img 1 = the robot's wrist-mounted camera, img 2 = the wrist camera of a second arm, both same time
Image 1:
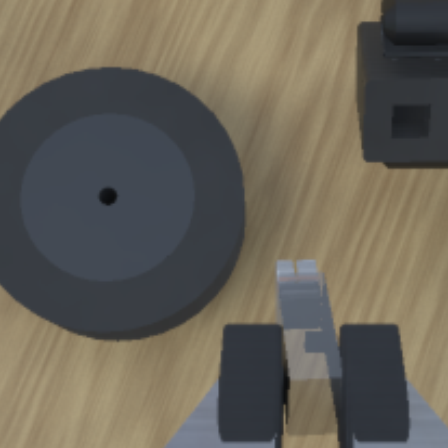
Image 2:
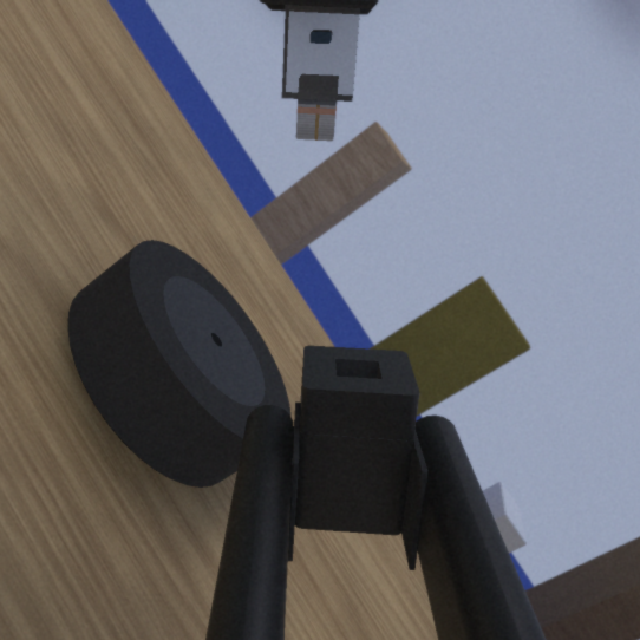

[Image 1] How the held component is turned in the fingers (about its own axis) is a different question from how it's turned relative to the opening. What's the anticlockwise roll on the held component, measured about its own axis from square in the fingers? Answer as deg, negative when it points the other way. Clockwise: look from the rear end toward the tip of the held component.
-2

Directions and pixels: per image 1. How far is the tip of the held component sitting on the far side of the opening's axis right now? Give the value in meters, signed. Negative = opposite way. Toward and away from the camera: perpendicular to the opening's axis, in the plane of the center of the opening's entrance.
0.006

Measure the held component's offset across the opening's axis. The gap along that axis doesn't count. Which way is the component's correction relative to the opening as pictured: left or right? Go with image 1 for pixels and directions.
Right

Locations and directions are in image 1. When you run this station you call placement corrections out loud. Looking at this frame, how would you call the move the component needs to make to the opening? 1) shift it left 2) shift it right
2

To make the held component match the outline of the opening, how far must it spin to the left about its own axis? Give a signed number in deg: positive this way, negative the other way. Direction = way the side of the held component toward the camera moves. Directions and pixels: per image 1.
3

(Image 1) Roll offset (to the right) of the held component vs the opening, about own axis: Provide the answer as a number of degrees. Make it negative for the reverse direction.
3
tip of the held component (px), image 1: (295, 274)
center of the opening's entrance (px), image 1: (410, 121)
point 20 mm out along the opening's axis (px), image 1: (423, 184)
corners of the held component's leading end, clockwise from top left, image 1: (276, 260), (315, 259), (313, 288), (275, 290)
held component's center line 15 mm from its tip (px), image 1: (305, 340)
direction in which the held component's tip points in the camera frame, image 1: [-0.09, -0.64, 0.76]
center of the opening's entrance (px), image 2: (358, 368)
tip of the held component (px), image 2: (315, 136)
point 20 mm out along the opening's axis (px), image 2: (370, 240)
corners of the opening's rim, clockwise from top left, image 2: (335, 358), (378, 361), (382, 379), (336, 376)
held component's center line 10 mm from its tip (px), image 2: (319, 72)
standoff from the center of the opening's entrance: 0.032 m
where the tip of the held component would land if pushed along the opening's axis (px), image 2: (304, 319)
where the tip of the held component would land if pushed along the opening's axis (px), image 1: (294, 164)
